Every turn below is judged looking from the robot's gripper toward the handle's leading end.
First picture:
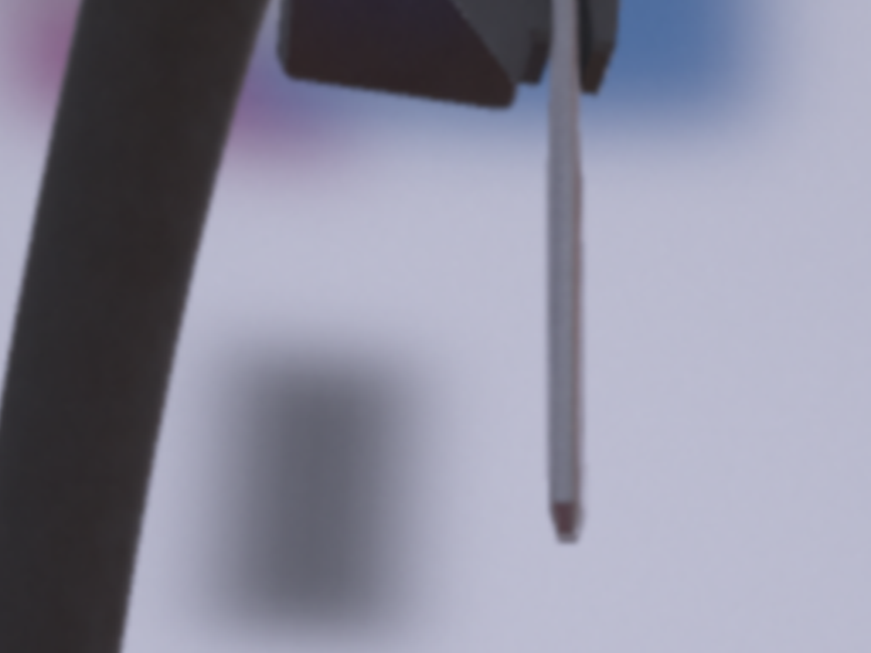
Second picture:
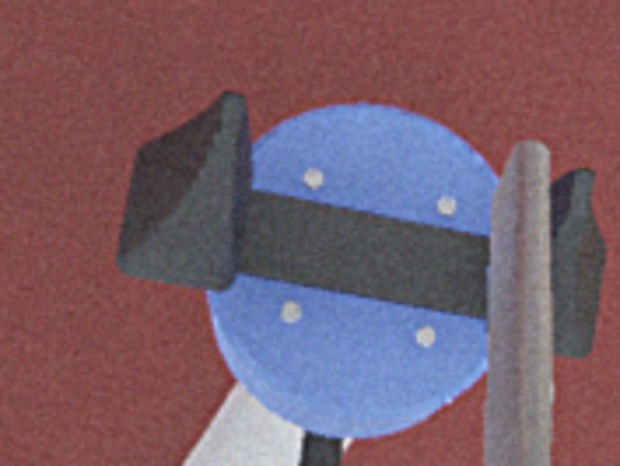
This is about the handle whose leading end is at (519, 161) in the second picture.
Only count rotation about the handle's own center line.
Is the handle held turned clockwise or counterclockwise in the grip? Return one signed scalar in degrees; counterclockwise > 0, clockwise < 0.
-21
